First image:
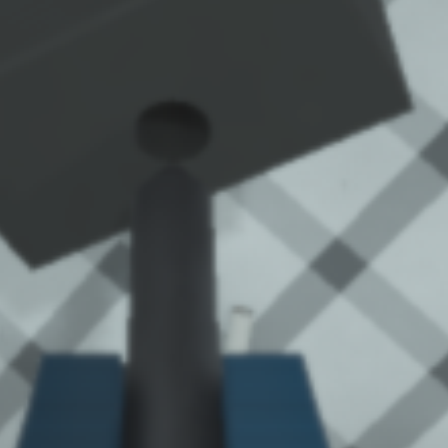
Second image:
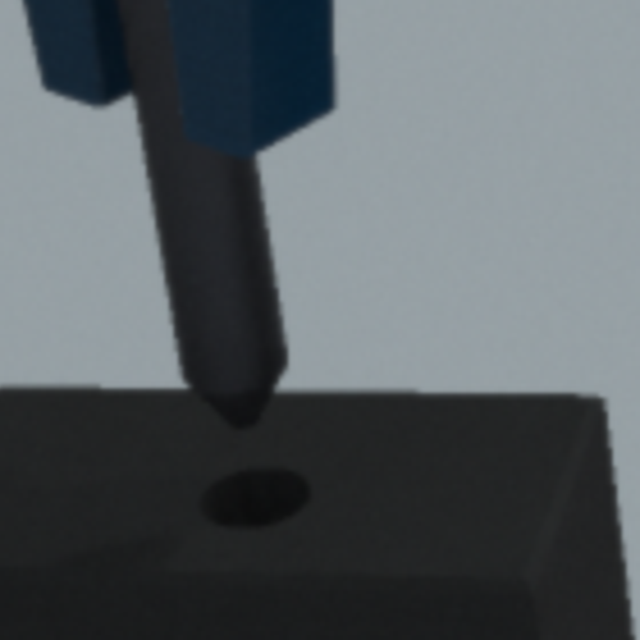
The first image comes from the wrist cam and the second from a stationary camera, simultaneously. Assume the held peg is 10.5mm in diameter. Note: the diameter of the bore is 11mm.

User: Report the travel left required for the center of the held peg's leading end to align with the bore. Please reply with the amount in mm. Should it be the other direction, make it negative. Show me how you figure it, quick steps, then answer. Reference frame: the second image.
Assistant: Leading end at (244, 420), bore at (255, 497)
Gap along the axis ≈ 8.8 mm
Pushed straight in, it lands at (256, 497)
Its miss has a component of 1.2 px right
Scale that way ≈ 10.27 px/mm
Offset = 1.2 / 10.27 = 0.1 mm
Final answer: 0.1

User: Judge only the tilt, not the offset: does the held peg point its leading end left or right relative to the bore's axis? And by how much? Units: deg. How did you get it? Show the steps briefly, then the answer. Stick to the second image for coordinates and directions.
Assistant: Leading end at (244, 420)
20 mm back along its center line: (214, 242)
If it were straight, that would be at (214, 242)
The difference has a component of 0.0 px right
At about 10.58 px/mm, that's 0.0 / 10.58 = 0.0 mm
Its rear end leans asin(0.0 / 20) = 0° that way
Final answer: 0°

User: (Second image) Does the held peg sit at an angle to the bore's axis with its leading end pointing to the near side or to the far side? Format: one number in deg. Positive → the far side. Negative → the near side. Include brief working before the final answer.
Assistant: If it were straight, the held peg would be seen about 59° from end-on
It's seen about 59° from end-on
Its rear end leans 59 - 59 = 0°
Final answer: 0
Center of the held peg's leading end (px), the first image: (173, 172)
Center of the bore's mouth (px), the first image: (172, 132)
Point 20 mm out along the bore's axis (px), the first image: (172, 231)
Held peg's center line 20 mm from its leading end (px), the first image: (173, 282)
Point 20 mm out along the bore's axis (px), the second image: (226, 322)
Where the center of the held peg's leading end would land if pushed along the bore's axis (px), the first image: (173, 131)

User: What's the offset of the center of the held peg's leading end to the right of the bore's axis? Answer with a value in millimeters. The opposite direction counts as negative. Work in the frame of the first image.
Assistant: 0.1
